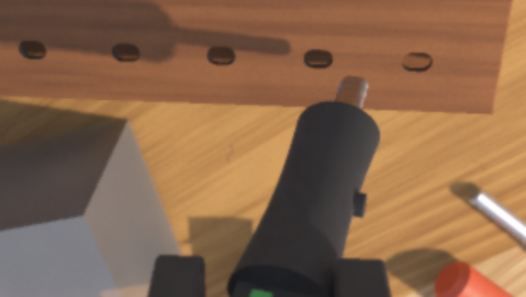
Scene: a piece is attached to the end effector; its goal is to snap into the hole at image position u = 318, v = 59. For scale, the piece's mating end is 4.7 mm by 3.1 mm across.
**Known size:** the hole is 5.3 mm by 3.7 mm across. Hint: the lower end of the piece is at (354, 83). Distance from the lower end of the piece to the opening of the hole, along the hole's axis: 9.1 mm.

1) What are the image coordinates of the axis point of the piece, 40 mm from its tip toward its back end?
(298, 245)
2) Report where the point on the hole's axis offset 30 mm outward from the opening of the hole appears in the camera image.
(316, 144)
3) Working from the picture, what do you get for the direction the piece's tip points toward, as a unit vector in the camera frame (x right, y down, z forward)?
[0.29, -0.57, 0.77]
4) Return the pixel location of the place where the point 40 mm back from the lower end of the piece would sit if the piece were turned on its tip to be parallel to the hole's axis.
(366, 226)
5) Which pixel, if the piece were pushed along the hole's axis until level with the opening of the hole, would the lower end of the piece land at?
(353, 61)
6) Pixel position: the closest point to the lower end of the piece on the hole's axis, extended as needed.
(317, 81)
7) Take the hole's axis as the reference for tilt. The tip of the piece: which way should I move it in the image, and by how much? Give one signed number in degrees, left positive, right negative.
12°
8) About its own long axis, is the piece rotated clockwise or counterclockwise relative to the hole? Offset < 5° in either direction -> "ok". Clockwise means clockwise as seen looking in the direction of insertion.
ok
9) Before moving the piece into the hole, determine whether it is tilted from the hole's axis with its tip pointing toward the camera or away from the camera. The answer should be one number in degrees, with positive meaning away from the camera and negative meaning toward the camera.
-5
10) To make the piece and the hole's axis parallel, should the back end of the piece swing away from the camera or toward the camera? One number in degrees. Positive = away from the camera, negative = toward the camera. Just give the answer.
-5
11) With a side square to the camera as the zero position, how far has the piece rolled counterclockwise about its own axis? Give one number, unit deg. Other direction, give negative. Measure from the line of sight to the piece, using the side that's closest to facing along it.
13
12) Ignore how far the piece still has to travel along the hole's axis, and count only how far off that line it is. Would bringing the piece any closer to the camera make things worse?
No
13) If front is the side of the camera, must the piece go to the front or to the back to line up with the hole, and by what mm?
To the front, 0.7 mm.
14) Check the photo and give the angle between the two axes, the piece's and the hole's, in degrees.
13°
